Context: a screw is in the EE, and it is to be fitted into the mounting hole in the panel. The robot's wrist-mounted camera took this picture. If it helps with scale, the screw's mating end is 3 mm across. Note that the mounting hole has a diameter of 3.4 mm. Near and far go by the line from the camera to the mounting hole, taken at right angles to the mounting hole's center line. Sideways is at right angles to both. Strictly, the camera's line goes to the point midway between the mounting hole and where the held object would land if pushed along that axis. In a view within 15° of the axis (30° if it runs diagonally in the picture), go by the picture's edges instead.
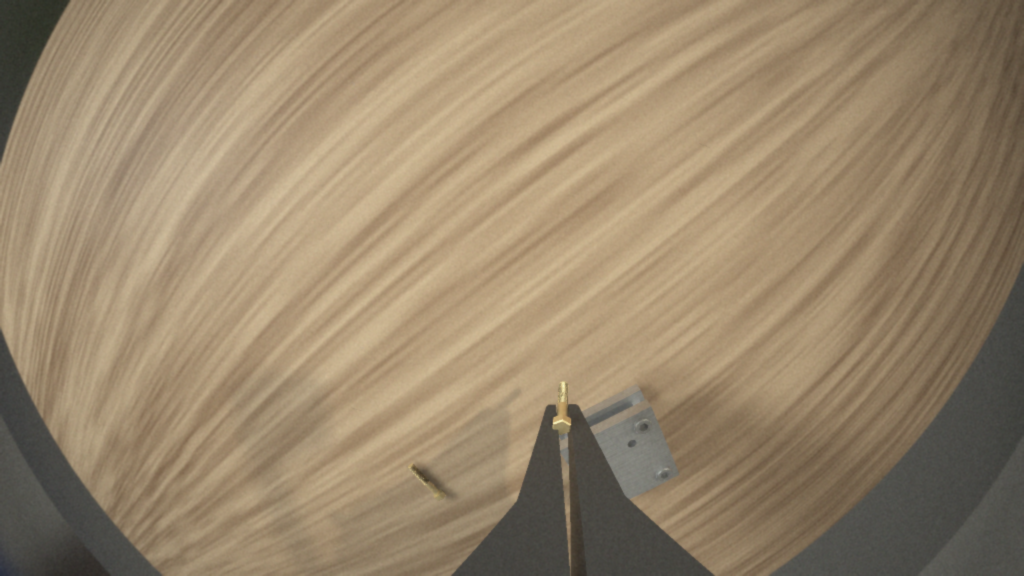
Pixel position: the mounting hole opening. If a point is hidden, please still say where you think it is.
(632, 443)
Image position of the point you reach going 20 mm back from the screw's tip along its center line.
(561, 426)
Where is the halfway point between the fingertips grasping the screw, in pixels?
(561, 407)
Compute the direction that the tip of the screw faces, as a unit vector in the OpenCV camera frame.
[0.14, -0.33, 0.93]
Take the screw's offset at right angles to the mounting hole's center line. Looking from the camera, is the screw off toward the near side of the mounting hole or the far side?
Near side
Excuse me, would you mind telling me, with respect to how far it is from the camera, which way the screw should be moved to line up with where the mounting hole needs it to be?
Farther from the camera
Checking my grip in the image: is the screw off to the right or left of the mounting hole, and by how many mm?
Left, 13.8 mm
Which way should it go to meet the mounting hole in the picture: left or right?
Right
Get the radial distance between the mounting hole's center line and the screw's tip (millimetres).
39.3 mm
